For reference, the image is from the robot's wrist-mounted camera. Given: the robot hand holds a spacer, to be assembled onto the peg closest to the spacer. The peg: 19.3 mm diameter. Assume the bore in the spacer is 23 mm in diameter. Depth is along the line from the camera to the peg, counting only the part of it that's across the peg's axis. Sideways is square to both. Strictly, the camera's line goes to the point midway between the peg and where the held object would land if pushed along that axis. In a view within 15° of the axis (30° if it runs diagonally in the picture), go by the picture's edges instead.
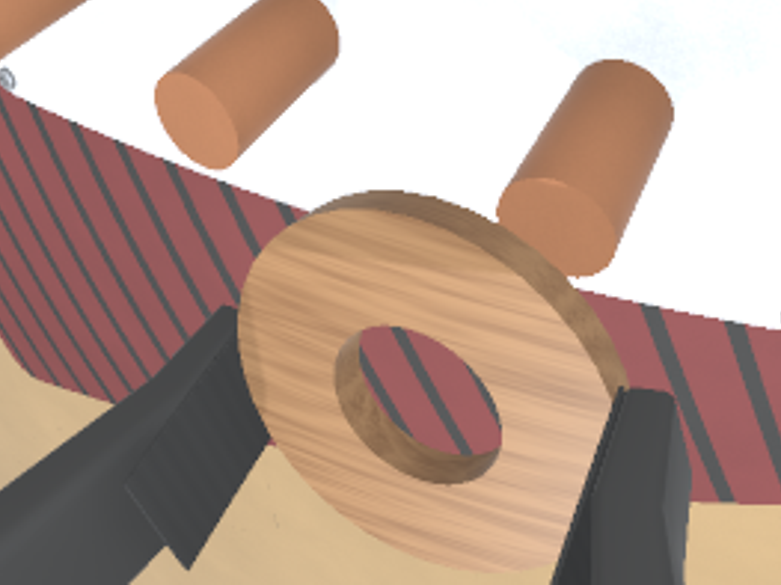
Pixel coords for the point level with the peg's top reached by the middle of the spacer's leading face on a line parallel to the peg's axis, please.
(524, 224)
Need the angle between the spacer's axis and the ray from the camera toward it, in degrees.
41
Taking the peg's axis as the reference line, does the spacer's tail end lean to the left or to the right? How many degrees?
6 deg left
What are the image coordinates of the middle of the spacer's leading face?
(437, 381)
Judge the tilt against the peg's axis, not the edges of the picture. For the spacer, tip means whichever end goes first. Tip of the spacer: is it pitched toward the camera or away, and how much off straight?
Away, 15°
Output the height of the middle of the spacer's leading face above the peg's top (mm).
34
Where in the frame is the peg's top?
(555, 229)
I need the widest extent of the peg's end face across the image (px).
129
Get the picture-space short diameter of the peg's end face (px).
88
